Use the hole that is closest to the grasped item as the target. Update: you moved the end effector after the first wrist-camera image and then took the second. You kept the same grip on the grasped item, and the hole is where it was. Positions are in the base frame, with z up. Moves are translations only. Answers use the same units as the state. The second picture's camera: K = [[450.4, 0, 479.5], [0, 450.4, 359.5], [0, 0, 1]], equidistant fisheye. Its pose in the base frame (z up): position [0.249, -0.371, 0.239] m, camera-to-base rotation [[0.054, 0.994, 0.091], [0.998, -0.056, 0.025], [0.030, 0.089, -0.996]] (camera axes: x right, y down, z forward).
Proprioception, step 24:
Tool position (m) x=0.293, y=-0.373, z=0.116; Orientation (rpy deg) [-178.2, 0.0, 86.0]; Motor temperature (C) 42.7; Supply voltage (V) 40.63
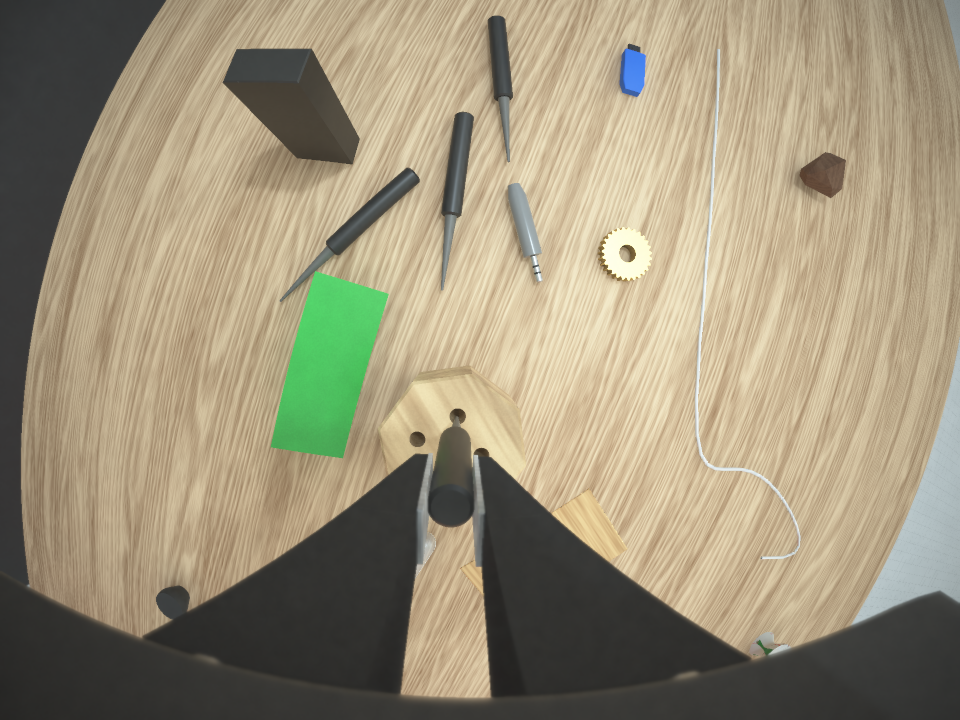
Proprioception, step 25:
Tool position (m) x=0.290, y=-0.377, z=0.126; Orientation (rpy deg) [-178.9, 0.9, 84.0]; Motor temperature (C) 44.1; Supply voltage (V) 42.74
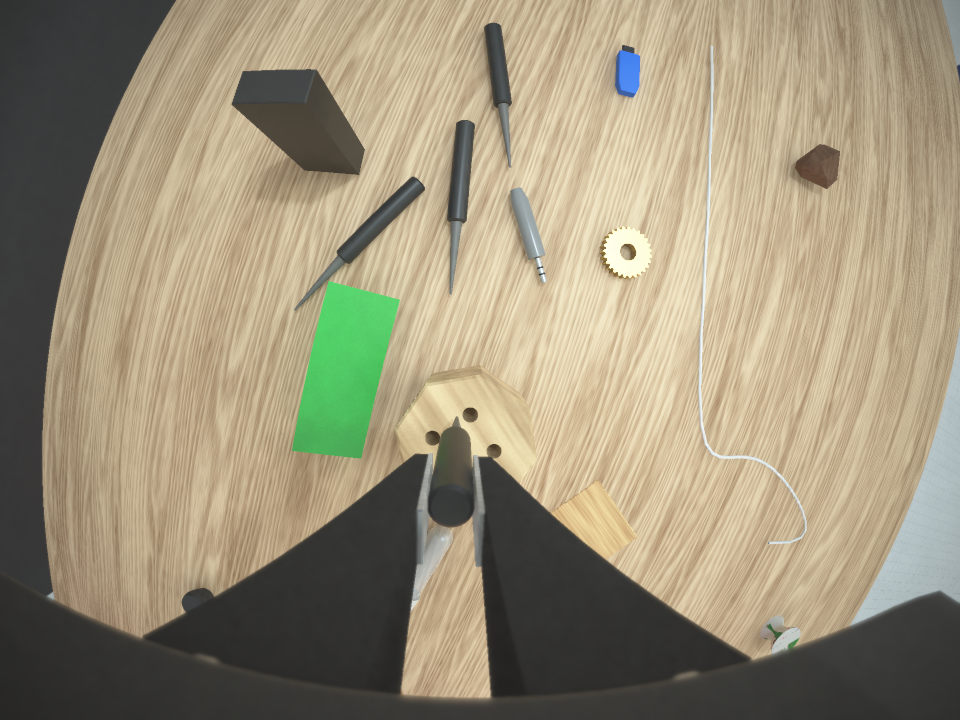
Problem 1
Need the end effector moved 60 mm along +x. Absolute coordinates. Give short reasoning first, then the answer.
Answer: Now at x=0.290, y=-0.377, z=0.126
Move by x=0.060, y=0.000, z=0.000
x: 0.290 + 0.060 = 0.350
y: -0.377 + 0.000 = -0.377
z: 0.126 + 0.000 = 0.126
So: x=0.350, y=-0.377, z=0.126
